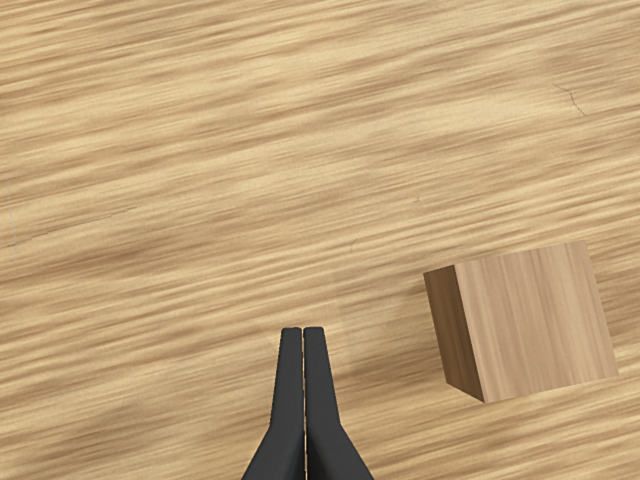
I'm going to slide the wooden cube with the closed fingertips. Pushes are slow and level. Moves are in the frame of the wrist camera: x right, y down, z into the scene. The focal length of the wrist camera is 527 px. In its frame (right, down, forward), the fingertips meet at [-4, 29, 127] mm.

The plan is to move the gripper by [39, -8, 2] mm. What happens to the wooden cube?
It slides along with almost no turn.
